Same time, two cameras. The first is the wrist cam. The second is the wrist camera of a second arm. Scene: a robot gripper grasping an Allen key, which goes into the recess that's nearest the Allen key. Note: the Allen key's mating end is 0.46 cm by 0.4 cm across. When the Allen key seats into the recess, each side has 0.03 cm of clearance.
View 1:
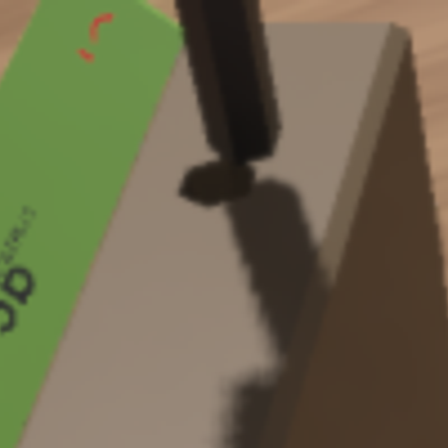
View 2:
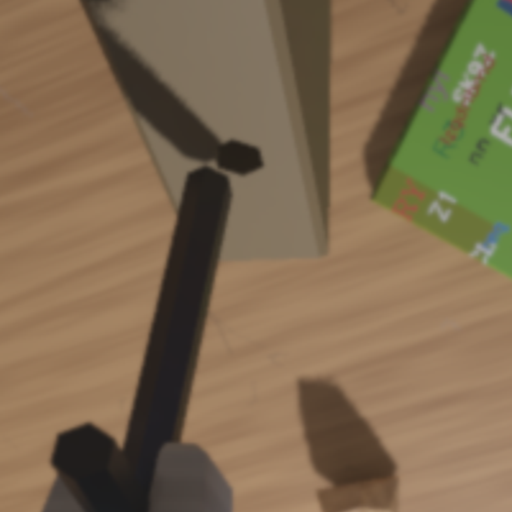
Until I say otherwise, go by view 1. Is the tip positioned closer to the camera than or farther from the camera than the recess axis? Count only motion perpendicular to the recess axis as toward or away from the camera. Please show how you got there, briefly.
View 1: tip at (246, 142), recess at (217, 182)
View 2: tip at (210, 181), recess at (238, 158)
Let g be the gap along the axis, d the offset away from view 1's camera, and s the offset to the right in view 1
s ≈ 2.3 mm
In view 1 it looks 1.6 mm out along the axis: 0.86 g + 0.51 d - 0.01 s = 1.6
In view 2 it looks -2.5 mm across the axis (right is positive): 0.57 d - 0.82 s = -2.5
Solving: g = 2.5 mm, d = -1.1 mm
So: closer

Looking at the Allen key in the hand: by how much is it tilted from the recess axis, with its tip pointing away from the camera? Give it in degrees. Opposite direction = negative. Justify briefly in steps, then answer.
If it were straight, the Allen key would be seen about 60° from end-on
It's seen about 50° from end-on
Its back end leans 60 - 50 = 10° closer to the camera, so its tip points farther from the camera
So: +10

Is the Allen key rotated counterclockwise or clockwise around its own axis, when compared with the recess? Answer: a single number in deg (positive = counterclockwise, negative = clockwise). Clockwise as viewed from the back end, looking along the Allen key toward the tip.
-2

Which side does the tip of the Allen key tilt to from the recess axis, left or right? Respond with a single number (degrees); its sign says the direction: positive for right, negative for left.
-2

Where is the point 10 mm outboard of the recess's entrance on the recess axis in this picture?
(170, 7)

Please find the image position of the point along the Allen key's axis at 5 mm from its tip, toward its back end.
(230, 64)

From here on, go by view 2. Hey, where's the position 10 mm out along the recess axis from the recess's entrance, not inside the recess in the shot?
(235, 252)

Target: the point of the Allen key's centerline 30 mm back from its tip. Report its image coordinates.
(148, 460)

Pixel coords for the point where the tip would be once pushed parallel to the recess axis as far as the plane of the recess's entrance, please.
(211, 158)

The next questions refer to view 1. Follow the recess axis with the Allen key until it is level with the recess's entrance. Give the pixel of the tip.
(256, 183)

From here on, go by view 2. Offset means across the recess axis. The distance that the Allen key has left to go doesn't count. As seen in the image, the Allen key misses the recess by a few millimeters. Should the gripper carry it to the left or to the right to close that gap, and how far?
To the right, 2.5 mm
